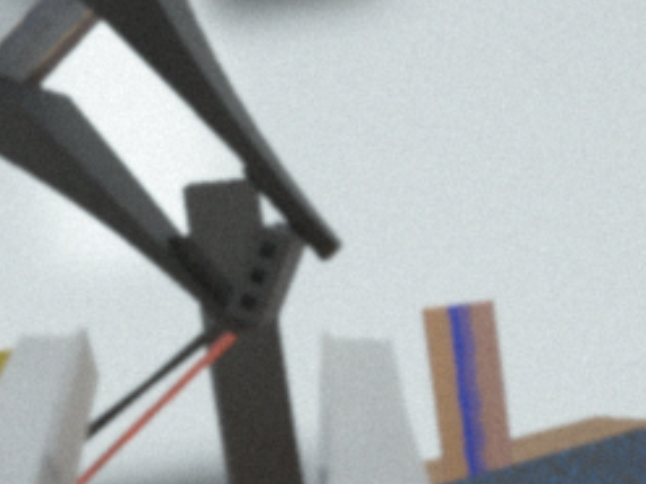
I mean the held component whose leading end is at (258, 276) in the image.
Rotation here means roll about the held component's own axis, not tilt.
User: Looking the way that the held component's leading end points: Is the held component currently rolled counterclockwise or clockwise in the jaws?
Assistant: Clockwise
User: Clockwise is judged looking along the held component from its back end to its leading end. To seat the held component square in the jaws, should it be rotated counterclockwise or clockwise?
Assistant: Counterclockwise
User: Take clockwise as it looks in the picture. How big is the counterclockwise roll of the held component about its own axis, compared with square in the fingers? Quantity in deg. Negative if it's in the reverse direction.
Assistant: 27
